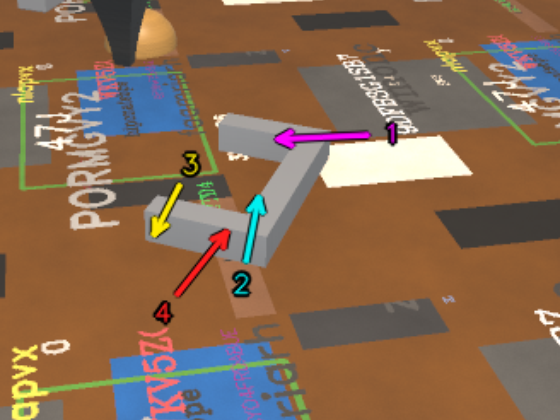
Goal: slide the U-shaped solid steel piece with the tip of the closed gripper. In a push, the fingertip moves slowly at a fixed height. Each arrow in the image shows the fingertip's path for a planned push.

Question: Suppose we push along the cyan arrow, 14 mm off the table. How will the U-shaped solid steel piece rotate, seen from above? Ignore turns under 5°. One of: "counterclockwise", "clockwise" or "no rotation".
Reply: no rotation

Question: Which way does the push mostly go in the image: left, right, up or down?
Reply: up

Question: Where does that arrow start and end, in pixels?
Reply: From (246, 261) to (258, 197)
